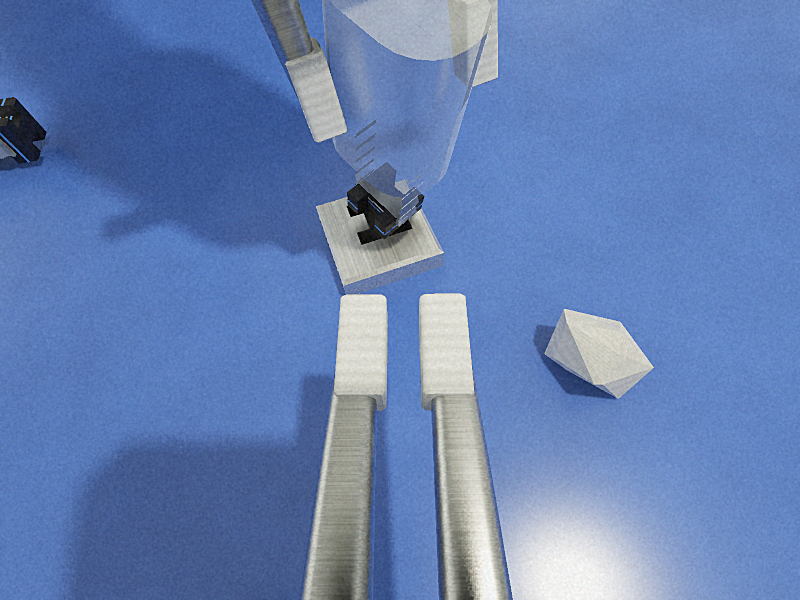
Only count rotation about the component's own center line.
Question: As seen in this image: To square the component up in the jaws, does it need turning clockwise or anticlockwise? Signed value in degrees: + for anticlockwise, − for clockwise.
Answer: -24
